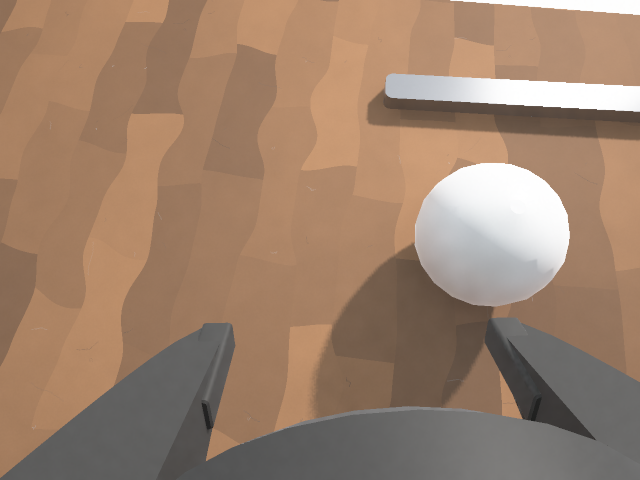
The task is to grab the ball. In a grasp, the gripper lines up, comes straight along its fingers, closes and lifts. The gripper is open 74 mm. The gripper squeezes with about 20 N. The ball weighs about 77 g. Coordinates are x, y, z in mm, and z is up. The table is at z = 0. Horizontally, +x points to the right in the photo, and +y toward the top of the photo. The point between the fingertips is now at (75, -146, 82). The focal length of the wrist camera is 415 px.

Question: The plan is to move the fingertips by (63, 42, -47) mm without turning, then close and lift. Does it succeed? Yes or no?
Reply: Yes

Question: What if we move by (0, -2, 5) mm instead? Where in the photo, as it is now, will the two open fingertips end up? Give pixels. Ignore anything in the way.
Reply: (230, 339) and (492, 334)
